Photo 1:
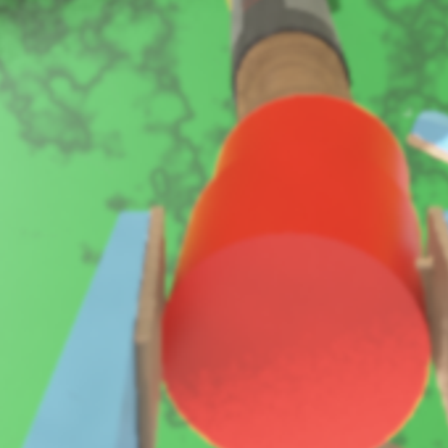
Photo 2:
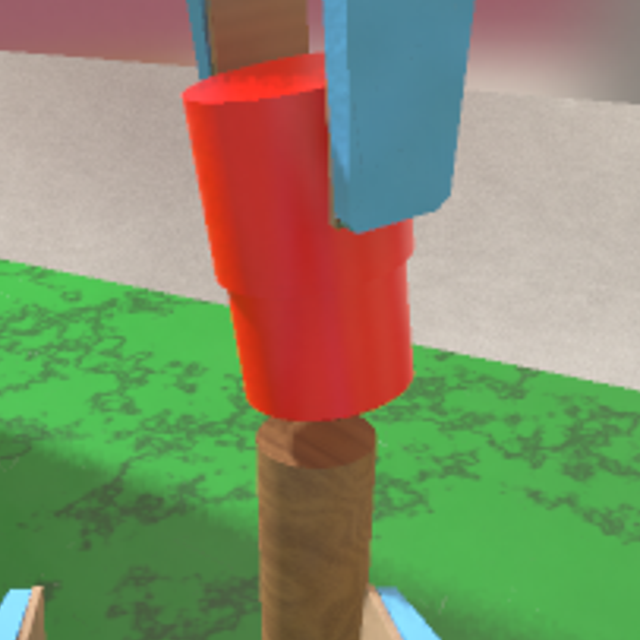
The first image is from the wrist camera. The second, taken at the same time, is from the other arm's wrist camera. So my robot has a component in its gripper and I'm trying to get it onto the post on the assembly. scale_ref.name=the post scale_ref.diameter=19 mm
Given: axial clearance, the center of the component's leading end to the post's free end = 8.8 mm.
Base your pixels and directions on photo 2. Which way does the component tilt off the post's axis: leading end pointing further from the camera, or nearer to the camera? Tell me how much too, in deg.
nearer, 2.2°
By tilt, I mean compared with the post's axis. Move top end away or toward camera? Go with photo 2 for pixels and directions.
toward
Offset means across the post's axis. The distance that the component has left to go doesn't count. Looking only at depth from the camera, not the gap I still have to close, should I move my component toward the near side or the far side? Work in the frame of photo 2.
Toward the near side.
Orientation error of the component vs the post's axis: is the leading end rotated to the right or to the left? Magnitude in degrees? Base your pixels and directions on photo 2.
right, 7.7°
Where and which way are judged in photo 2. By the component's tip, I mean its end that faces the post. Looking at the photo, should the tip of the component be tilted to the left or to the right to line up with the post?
To the left.
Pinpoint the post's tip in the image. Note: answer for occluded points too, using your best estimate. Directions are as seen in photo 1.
(307, 177)
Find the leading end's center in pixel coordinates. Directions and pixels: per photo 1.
(312, 183)
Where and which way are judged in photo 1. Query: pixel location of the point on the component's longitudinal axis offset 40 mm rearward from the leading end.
(294, 340)
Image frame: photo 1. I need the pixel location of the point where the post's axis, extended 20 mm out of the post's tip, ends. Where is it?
(316, 228)
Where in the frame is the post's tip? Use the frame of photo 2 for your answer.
(316, 436)
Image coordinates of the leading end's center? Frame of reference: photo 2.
(328, 382)
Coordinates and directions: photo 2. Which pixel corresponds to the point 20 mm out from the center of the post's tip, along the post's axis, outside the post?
(318, 315)
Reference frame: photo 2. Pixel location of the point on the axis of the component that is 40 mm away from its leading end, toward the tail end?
(293, 99)
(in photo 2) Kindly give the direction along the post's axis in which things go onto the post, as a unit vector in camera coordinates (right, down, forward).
[0.04, 0.80, 0.61]
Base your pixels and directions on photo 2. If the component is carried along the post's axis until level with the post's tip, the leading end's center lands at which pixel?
(327, 432)
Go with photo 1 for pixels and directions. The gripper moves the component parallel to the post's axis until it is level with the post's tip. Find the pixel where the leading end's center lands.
(308, 163)
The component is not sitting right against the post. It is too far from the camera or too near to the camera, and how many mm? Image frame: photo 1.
Too near to the camera, by 2 mm.
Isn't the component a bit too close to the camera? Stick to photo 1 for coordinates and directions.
Yes
